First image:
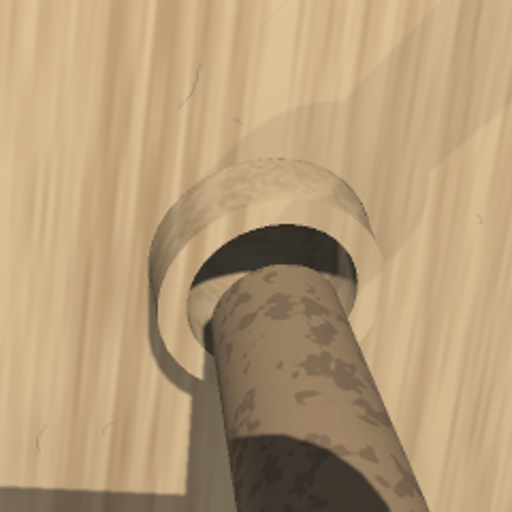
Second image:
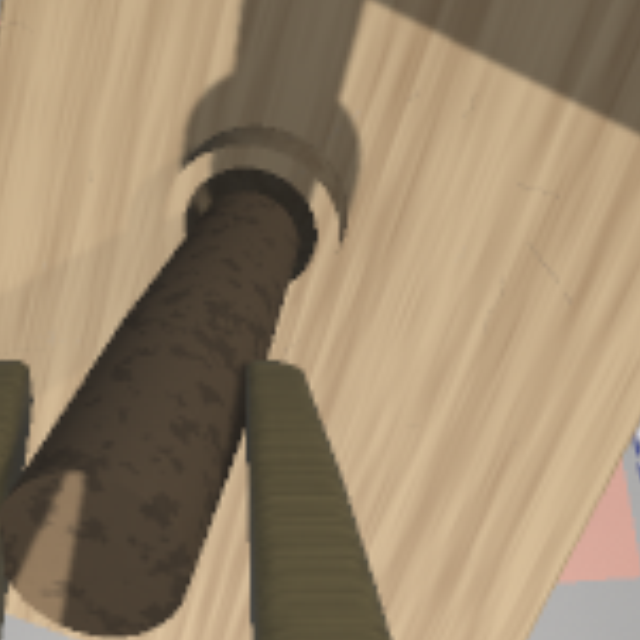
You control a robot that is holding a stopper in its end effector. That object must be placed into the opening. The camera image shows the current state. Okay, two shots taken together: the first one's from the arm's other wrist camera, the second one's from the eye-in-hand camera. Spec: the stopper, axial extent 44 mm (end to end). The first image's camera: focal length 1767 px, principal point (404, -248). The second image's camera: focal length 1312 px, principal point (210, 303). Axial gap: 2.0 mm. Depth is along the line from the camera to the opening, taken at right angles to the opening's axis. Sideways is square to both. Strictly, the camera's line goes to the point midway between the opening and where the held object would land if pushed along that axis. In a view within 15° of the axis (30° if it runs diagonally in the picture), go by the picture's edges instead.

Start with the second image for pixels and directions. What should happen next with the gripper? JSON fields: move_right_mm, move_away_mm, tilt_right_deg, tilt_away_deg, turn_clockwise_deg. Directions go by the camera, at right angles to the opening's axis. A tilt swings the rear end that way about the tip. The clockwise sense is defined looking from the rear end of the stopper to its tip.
{"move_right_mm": -0.2, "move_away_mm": 0.2, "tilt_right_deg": 0, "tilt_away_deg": 0, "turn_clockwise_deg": 0}
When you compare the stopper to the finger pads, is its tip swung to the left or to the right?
Right
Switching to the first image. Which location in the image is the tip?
(275, 318)
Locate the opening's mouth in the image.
(273, 297)
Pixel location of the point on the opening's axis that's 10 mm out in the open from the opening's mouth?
(301, 397)
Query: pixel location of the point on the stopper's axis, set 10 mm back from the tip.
(304, 422)
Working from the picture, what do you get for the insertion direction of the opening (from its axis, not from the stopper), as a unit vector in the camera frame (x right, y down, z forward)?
[-0.25, -0.36, 0.90]
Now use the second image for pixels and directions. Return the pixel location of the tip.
(247, 239)
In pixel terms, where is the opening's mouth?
(250, 230)
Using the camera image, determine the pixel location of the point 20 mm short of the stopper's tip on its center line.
(191, 352)
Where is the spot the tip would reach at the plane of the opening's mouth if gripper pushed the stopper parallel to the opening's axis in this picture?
(252, 229)
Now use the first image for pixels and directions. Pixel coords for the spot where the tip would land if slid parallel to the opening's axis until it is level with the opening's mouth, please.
(270, 299)
